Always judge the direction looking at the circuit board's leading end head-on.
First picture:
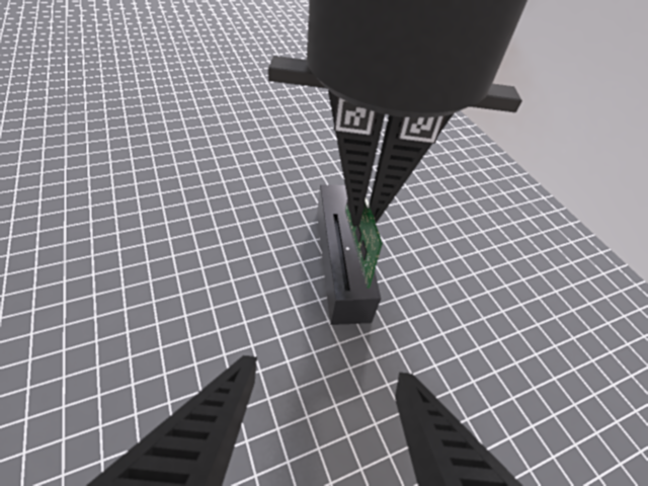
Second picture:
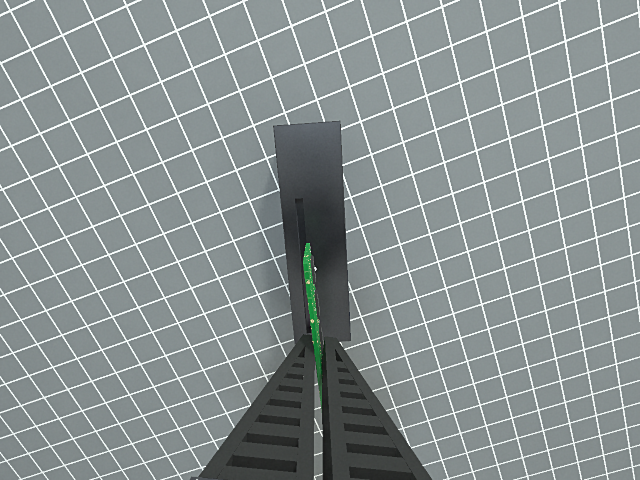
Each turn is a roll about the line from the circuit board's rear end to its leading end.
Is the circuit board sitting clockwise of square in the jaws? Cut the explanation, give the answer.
Yes
